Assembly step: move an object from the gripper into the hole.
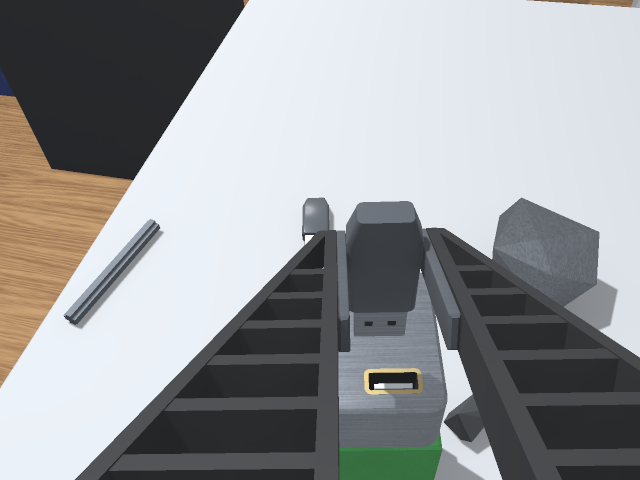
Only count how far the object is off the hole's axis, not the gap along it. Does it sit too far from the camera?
Yes.

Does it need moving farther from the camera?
No.

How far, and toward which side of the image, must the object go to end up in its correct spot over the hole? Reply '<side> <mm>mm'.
right 4.6mm
